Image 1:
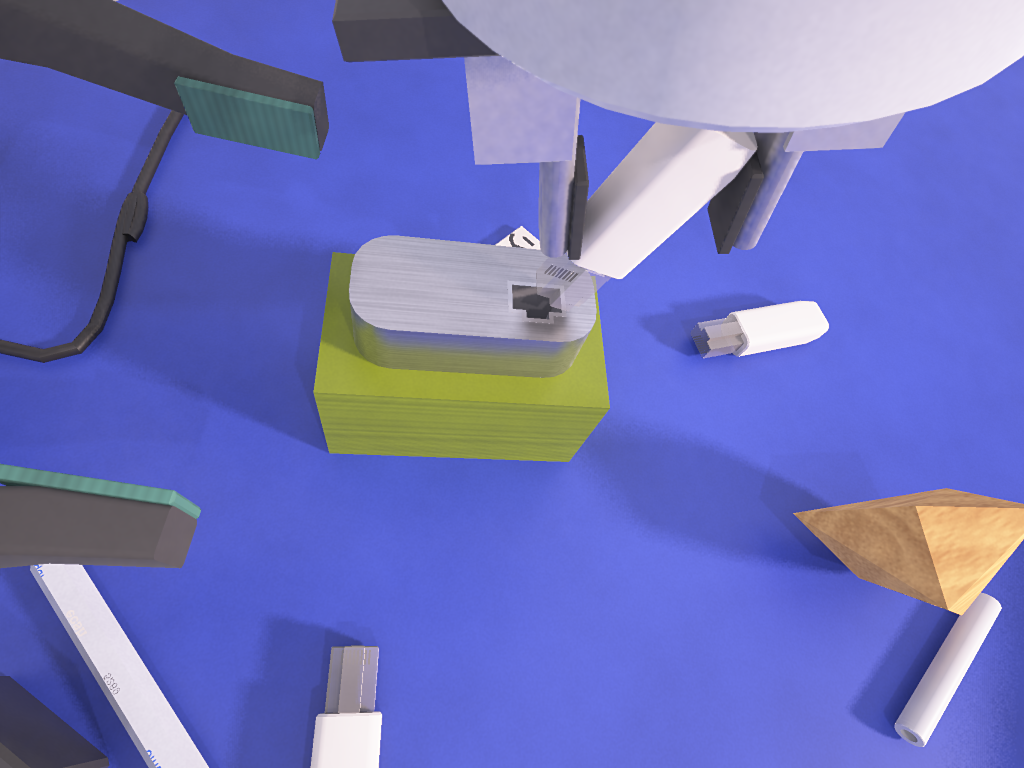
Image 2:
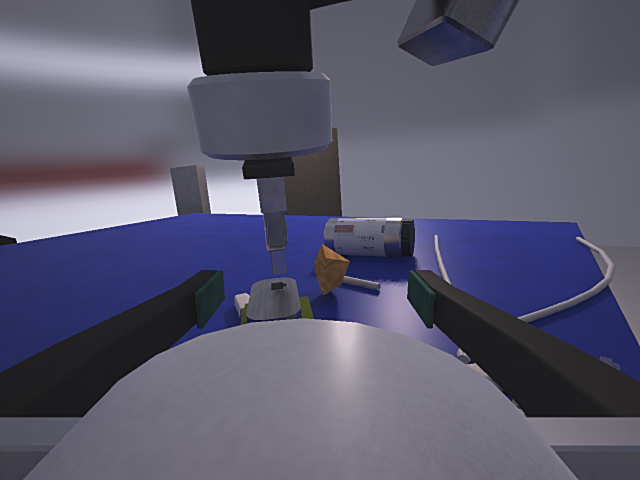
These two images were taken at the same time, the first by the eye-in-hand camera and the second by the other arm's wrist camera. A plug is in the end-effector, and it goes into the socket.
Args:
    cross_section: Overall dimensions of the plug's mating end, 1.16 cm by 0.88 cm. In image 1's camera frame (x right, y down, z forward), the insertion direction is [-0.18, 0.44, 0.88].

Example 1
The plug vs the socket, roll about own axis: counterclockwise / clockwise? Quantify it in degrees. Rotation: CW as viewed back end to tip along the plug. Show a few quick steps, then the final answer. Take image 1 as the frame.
Across its tip, its midline runs from [535, 283] to [577, 296]
Matched to the socket, that would run from [535, 283] to [577, 296]
So it's rolled about 0°
So: 0 deg

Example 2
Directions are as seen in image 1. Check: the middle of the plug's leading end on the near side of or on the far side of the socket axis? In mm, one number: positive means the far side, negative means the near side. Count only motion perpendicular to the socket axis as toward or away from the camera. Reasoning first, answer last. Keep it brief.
Image 1: tip at [557, 289], socket at [536, 298]
Image 2: tip at [278, 274], socket at [276, 286]
Let g be the gap along the axis, d the offset away from image 1's camera, and s the offset to the right in image 1
s ≈ 3.8 mm
In image 1 it looks 3.6 mm out along the axis: 0.61 g + 0.79 d - 0.02 s = 3.6
In image 2 it looks 6.9 mm out along the axis: 0.94 g + 0.13 d + 0.31 s = 6.9
Solving: g = 6.1 mm, d = -0.1 mm
So: -0.1

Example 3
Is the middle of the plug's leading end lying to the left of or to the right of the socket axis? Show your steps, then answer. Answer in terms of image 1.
Tip at [557, 289], socket at [536, 298]
Gap along the axis ≈ 6.1 mm
Pushed straight in, it lands at [550, 304]
Its miss has a component of 15.4 px right
Scale that way ≈ 4.06 px/mm
Offset = 15.4 / 4.06 = 3.8 mm
So: Right

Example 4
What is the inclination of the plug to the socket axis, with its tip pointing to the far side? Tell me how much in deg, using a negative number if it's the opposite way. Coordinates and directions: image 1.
-6

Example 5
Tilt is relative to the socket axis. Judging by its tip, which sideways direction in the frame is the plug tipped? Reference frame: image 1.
Left

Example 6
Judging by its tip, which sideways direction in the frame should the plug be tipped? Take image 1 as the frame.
Right

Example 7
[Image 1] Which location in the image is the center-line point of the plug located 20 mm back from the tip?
[607, 238]

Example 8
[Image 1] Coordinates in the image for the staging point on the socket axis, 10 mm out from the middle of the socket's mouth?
[546, 273]

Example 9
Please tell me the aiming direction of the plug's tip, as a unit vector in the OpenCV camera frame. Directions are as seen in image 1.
[-0.47, 0.40, 0.79]

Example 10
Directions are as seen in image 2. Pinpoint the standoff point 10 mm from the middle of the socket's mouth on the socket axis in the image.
[275, 270]

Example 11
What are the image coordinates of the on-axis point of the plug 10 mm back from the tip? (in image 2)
[276, 258]

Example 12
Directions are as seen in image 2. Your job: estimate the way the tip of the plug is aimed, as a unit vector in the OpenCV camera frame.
[0.10, 0.99, -0.09]

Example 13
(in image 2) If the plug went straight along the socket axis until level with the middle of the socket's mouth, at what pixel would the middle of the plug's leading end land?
[279, 283]
